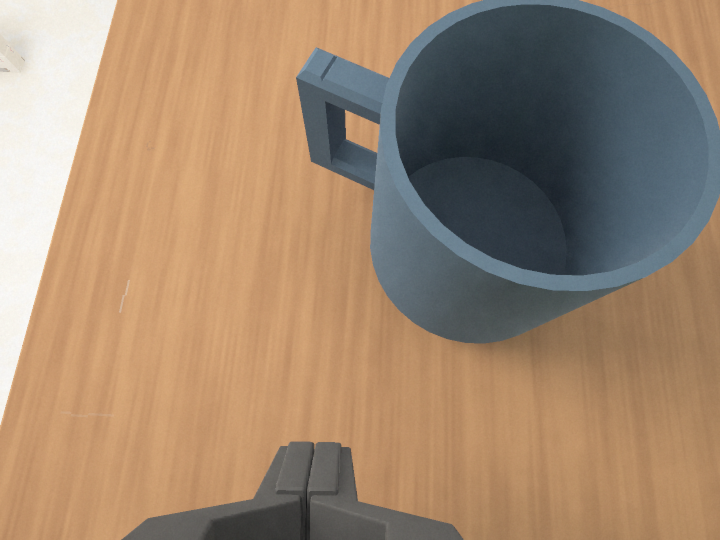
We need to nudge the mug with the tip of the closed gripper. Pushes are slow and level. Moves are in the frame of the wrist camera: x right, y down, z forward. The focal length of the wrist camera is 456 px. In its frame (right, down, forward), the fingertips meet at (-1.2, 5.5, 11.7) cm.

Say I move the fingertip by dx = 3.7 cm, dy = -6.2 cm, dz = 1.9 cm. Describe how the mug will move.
It slides along with almost no turn.

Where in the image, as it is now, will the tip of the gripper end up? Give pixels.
(444, 244)

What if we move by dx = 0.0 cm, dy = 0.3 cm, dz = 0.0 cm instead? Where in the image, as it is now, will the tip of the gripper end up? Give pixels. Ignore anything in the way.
(314, 492)

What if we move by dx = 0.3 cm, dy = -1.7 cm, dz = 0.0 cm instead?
(325, 415)
